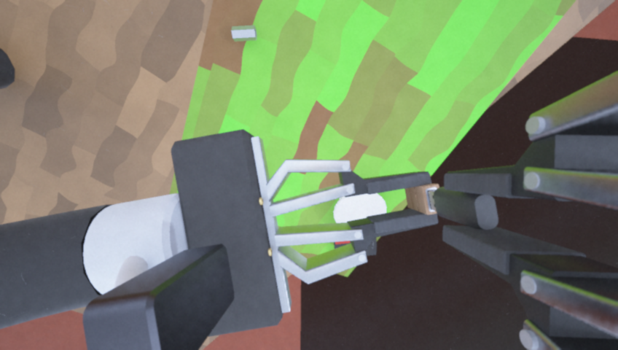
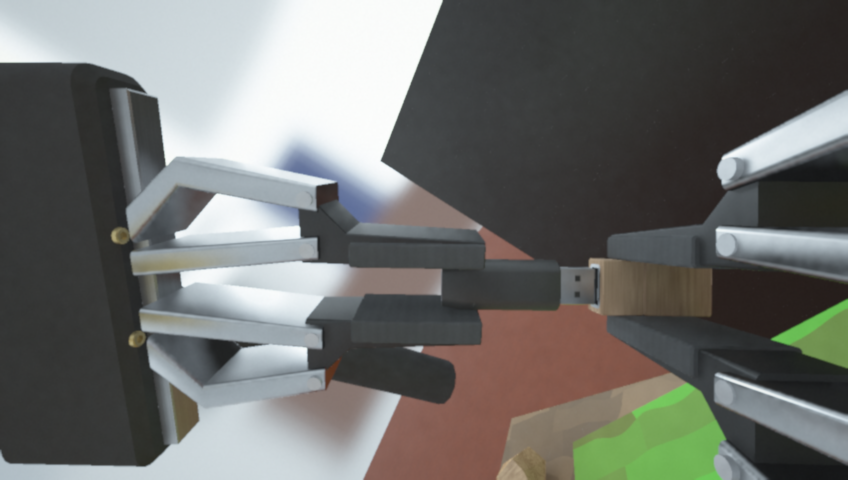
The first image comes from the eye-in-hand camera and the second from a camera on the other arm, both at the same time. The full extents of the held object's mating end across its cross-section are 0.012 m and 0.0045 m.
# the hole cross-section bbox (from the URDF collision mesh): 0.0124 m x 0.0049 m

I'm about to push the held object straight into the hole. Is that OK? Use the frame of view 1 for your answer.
Yes. It's lined up and straight, so guide it straight in.
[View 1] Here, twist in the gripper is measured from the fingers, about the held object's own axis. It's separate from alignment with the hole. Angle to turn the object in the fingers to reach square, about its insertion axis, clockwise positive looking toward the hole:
+11°
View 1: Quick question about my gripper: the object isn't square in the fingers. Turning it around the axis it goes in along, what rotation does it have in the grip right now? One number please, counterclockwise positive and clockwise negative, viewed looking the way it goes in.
11°
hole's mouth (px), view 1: [432, 199]
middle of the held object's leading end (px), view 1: [433, 199]
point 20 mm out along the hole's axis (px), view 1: [449, 203]
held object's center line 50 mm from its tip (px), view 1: [485, 211]
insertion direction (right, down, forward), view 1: [0.03, -0.01, 1.00]
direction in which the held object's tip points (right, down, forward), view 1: [0.03, -0.01, 1.00]
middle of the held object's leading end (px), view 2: [591, 285]
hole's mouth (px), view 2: [595, 285]
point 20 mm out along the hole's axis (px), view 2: [535, 285]
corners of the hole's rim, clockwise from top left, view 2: [591, 266], [598, 268], [598, 305], [591, 302]
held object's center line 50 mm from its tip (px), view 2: [442, 283]
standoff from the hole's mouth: 1 mm
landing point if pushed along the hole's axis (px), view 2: [595, 285]
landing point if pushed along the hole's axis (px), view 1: [432, 199]
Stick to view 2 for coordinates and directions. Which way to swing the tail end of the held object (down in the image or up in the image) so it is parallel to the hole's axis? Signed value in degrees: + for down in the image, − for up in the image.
0
